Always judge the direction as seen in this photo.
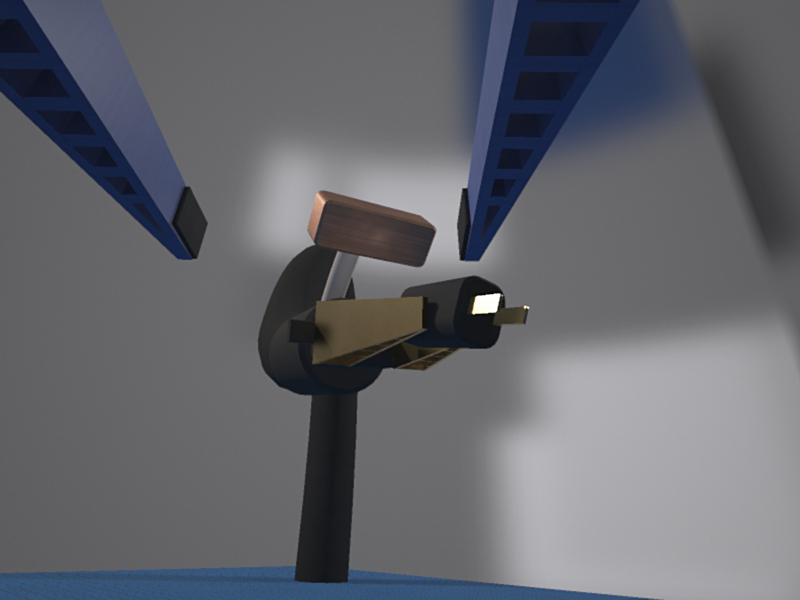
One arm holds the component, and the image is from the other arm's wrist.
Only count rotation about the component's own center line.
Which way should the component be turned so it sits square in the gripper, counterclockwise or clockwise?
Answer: Counterclockwise

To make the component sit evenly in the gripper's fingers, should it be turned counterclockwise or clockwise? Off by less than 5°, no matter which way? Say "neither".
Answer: Counterclockwise
